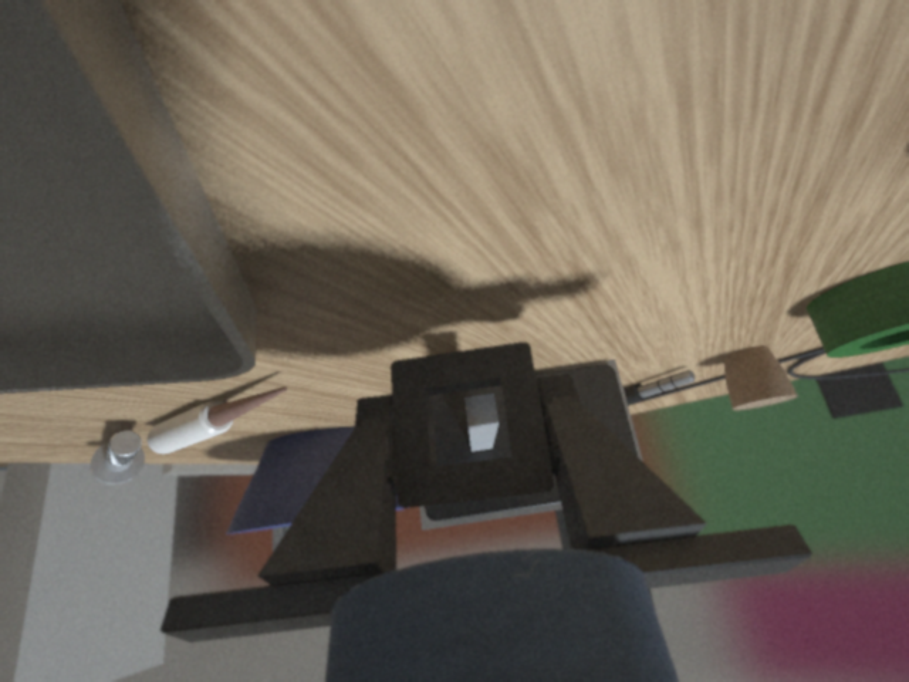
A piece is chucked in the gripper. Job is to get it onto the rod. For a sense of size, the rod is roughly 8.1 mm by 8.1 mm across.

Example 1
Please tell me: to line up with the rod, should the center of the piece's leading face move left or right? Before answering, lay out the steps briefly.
Leading end at [470, 426], rod at [481, 410]
Gap along the axis ≈ 6.0 mm
Pushed straight on, it lands at [470, 430]
Its miss has a component of 10.9 px left
Scale that way ≈ 3.69 px/mm
Offset = 10.9 / 3.69 = 3.0 mm
Final answer: Right
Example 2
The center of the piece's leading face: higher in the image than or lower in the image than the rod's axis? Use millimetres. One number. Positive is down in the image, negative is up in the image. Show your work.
Leading end at [470, 426], rod at [481, 410]
Gap along the axis ≈ 6.0 mm
Pushed straight on, it lands at [470, 430]
Its miss has a component of 20.0 px down in the image
Scale that way ≈ 3.68 px/mm
Offset = 20.0 / 3.68 = 5.4 mm
Final answer: 5.4
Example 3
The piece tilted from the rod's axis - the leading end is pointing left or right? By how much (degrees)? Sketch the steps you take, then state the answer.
Leading end at [470, 426]
10 mm back along its center line: [465, 420]
If it were straight, that would be at [469, 419]
The difference has a component of 4.2 px left
At about 4.26 px/mm, that's 4.2 / 4.26 = 1.0 mm
Its tail end leans asin(1.0 / 10) = 6° that way, so its leading end points right
Final answer: 6° right
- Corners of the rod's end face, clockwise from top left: [464, 397], [493, 393], [498, 422], [468, 427]
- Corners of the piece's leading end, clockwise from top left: [398, 369], [529, 350], [553, 491], [406, 508]
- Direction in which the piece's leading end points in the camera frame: [0.13, 0.31, 0.94]
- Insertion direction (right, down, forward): [0.03, 0.33, 0.94]
